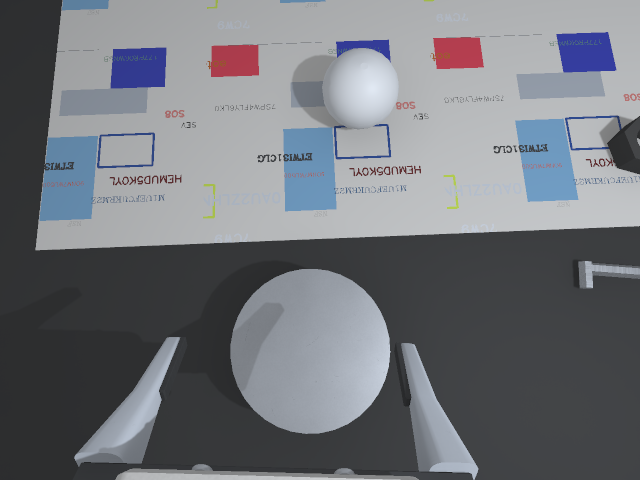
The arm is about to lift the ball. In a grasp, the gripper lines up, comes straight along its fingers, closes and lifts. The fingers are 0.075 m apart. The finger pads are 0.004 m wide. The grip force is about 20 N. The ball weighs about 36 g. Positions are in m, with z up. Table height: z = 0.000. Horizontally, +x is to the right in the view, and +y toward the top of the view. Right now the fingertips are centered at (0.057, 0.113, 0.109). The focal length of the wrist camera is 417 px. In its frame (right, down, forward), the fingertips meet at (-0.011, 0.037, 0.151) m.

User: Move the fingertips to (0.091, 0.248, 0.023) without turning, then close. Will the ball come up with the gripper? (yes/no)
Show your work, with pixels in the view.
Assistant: Open fingertips: (297, 118) and (416, 121)
Their height above the table: 0.023 m
Way in: clear.
The fingers overlap it by 0.006 m from their tips.
They only catch its edge, so the first finger pushes it aside.
Answer: no

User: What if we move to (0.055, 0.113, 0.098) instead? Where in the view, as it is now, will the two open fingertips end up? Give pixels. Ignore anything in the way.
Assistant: (191, 340) and (384, 345)
